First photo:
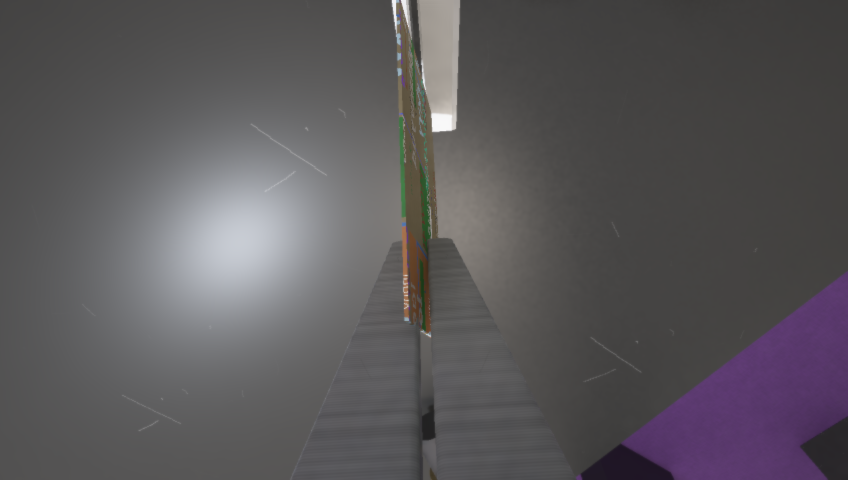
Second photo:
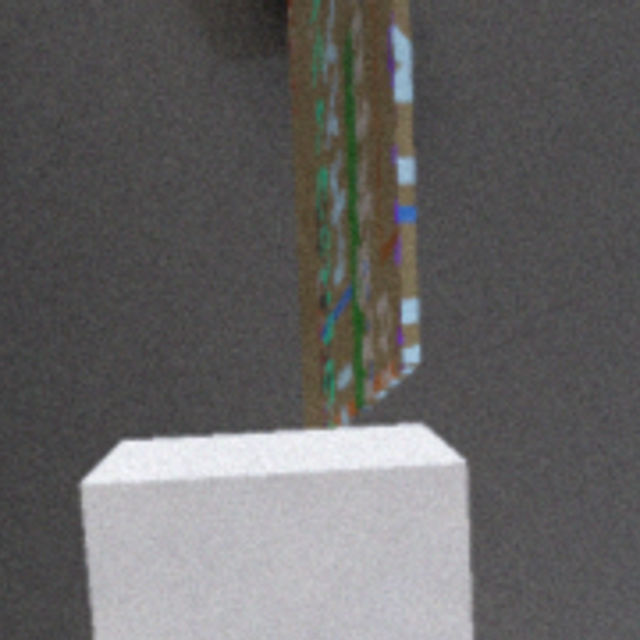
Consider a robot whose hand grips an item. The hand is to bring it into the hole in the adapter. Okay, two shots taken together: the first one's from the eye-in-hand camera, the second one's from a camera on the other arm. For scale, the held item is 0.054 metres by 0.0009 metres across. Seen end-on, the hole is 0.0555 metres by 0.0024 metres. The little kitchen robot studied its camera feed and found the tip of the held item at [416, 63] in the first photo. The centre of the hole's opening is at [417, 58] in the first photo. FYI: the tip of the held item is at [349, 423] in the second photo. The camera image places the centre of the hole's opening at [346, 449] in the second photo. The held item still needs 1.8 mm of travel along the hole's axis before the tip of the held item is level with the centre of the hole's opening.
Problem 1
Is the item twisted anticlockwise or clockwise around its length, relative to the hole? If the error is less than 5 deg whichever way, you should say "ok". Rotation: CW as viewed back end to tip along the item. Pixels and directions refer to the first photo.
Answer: anticlockwise
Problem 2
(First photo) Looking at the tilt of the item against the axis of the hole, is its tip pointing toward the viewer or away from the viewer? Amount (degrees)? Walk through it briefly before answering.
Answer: Tip at [416, 63]
50 mm back along its center line: [423, 206]
If it were straight, that would be at [425, 201]
The difference has a component of 5.2 px away from the viewer
At about 1.64 px/mm, that's 5.2 / 1.64 = 3.2 mm
Its back end leans asin(3.2 / 50) = 4° that way, so its tip points toward the viewer
So: 4 deg toward
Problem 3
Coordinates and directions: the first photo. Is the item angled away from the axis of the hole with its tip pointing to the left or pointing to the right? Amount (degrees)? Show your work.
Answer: Tip at [416, 63]
50 mm back along its center line: [423, 206]
If it were straight, that would be at [425, 201]
The difference has a component of 2.6 px to the left
At about 3.57 px/mm, that's 2.6 / 3.57 = 0.7 mm
Its back end leans asin(0.7 / 50) = 1° that way, so its tip points to the right
So: 1 deg right
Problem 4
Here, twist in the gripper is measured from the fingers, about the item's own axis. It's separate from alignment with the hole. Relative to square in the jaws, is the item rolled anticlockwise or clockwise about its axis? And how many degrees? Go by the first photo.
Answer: 7 deg anticlockwise
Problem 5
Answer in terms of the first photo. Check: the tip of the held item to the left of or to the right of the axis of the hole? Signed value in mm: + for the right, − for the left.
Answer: -0.3
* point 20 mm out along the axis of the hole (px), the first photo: [420, 108]
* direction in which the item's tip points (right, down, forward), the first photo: [-0.04, -0.95, 0.32]
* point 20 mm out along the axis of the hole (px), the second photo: [330, 152]
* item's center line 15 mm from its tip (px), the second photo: [341, 205]
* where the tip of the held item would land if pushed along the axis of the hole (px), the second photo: [350, 449]
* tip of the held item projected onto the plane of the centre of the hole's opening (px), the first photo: [416, 59]
